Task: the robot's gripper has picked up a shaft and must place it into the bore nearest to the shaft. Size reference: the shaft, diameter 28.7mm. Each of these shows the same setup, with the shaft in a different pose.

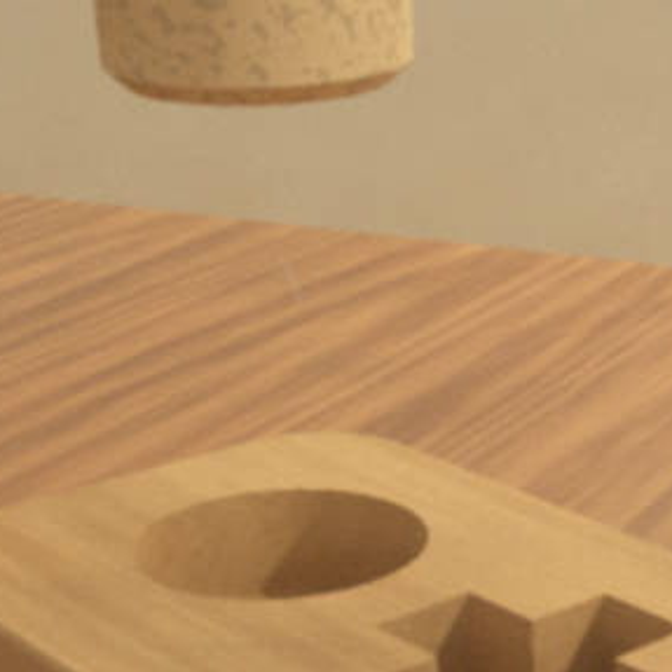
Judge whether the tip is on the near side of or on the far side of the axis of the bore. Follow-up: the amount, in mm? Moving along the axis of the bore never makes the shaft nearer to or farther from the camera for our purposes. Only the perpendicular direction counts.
far side, 2 mm

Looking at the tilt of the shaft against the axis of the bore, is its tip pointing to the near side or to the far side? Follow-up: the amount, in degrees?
far side, 1°

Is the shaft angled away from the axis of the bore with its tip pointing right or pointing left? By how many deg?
0°
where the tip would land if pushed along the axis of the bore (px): (293, 533)
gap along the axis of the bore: 46 mm

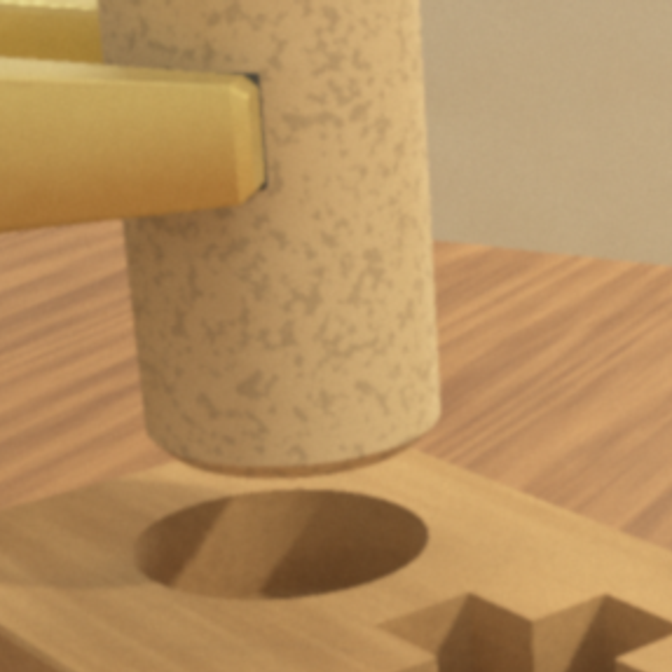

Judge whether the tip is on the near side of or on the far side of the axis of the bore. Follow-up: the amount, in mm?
near side, 1 mm

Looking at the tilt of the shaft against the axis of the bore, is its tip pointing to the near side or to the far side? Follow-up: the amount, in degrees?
0°

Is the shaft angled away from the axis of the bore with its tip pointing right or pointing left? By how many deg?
right, 1°
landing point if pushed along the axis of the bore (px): (303, 544)
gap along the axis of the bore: 12 mm

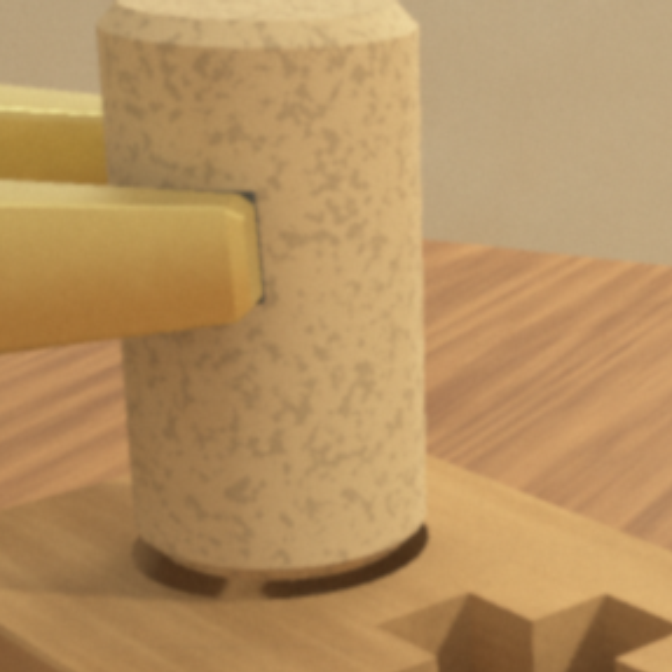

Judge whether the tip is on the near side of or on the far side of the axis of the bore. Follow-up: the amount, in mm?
near side, 2 mm

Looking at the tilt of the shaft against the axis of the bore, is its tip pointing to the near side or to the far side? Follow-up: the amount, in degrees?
far side, 1°

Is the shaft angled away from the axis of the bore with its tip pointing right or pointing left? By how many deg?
left, 1°
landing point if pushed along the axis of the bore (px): (284, 548)
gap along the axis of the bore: 2 mm

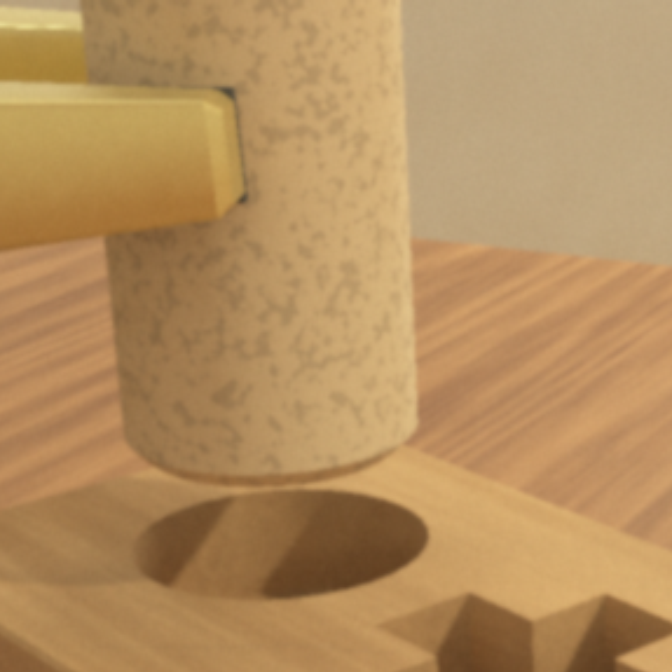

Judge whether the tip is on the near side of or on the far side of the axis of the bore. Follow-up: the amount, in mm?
0 mm

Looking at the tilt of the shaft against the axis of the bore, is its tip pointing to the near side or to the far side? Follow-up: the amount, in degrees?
0°

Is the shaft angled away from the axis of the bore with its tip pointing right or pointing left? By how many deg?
0°
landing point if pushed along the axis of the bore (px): (281, 540)
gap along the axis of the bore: 10 mm

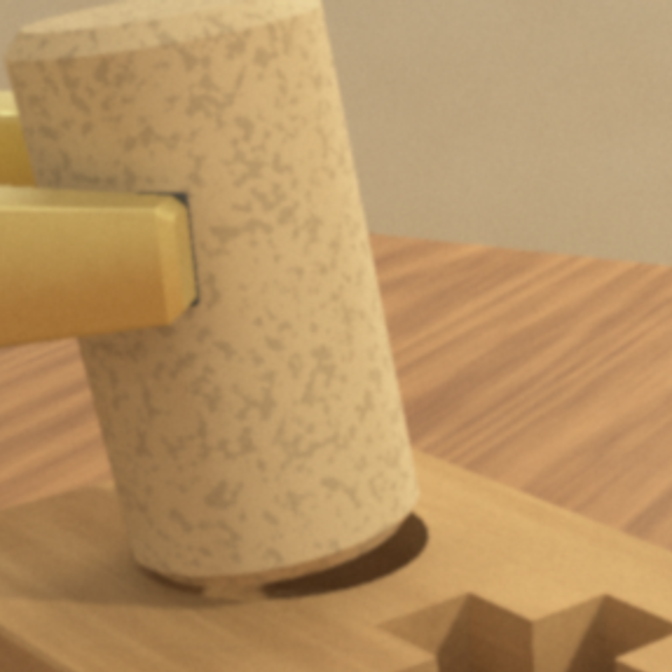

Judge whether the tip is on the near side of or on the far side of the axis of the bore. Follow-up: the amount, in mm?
near side, 4 mm

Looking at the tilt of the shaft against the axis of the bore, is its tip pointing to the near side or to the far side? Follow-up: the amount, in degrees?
near side, 2°

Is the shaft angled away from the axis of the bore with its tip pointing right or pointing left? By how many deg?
right, 8°
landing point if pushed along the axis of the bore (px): (282, 554)
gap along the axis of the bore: 2 mm

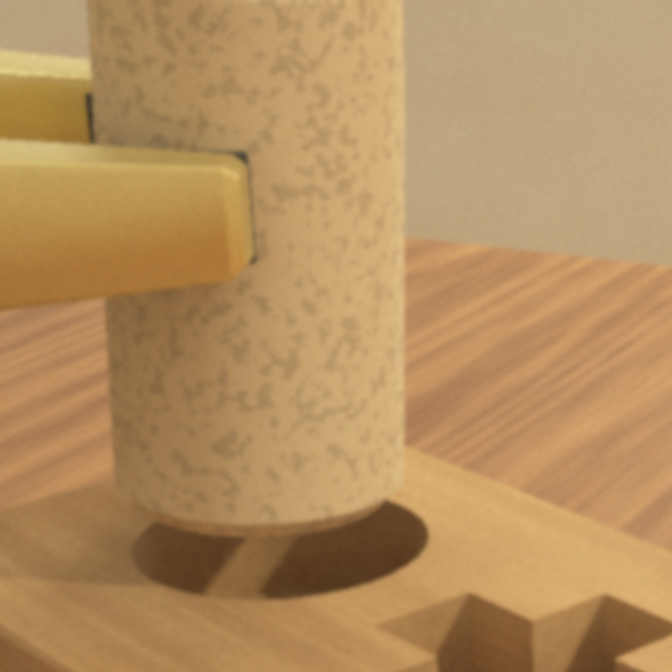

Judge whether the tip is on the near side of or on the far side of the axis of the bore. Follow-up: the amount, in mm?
far side, 1 mm

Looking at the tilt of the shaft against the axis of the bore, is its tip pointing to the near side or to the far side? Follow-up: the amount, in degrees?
near side, 1°

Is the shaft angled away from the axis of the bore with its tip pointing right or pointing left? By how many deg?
left, 3°
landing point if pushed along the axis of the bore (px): (265, 536)
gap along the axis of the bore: 5 mm

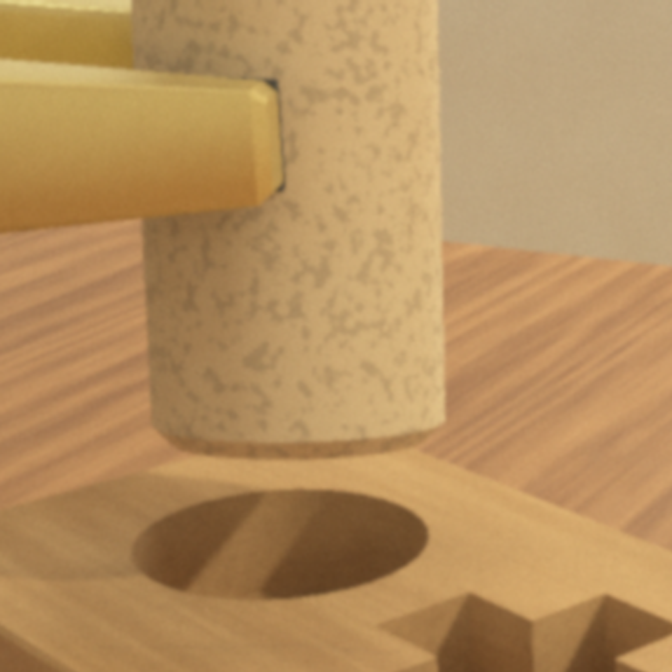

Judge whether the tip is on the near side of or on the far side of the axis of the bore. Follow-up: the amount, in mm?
near side, 1 mm

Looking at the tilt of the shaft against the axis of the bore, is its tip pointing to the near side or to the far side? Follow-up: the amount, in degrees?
near side, 11°

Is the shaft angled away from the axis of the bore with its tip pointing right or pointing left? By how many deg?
left, 2°
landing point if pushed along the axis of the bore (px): (307, 541)
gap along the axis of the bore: 11 mm

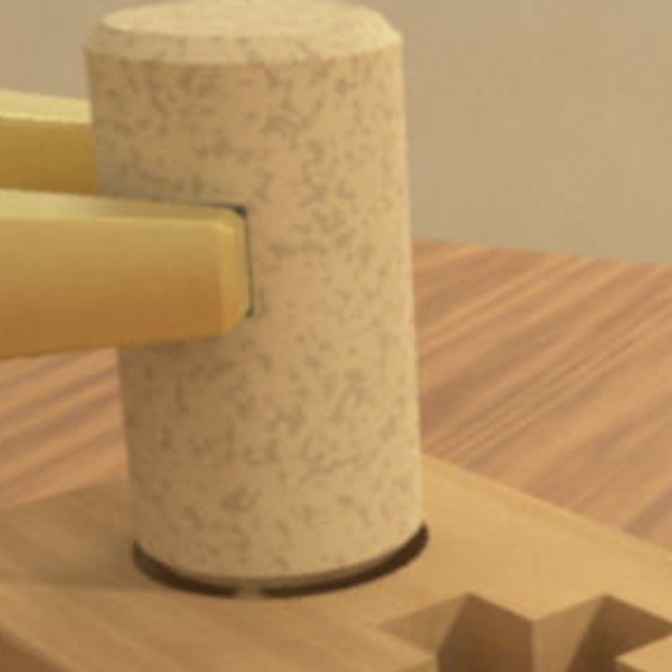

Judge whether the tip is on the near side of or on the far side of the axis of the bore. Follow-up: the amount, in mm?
0 mm

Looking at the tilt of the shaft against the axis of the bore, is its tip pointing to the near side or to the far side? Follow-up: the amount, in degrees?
0°

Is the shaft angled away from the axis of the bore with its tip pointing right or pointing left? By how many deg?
0°
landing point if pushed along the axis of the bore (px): (281, 540)
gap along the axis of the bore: 0 mm
